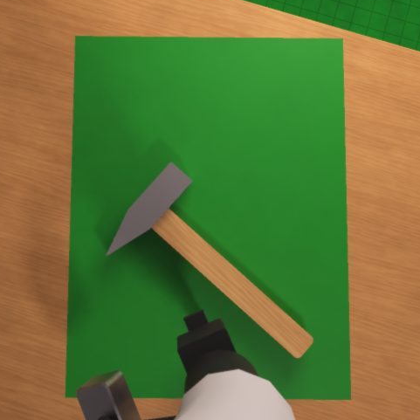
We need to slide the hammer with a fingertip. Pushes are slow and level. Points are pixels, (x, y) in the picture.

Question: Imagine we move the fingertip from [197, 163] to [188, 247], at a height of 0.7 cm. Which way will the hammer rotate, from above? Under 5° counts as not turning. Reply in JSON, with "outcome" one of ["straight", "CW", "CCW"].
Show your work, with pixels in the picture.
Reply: In the picture, it goes mostly down.
The center of mass is at [160, 213].
The push's line passes right of the center of mass.
Pushing down, right of the center of mass, turns it clockwise.
Answer: {"outcome": "CW"}
